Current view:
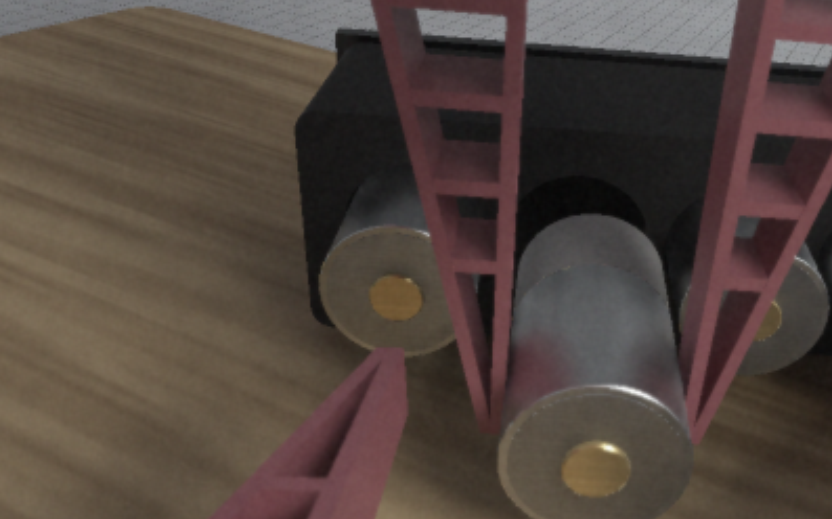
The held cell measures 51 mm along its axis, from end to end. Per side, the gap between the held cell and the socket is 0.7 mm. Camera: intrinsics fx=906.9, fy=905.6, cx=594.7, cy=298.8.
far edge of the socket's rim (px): (579, 301)
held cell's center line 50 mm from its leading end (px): (595, 466)
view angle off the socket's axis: 28.2°
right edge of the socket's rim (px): (647, 239)
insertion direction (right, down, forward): [-0.03, -0.53, 0.85]
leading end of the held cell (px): (590, 278)
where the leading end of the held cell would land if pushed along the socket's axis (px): (588, 242)
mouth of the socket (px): (577, 241)

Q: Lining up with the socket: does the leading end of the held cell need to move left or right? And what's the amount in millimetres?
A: left, 2.3 mm

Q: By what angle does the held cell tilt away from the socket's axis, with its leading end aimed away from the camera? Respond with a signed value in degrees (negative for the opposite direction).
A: 0.9
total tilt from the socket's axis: 1.0°
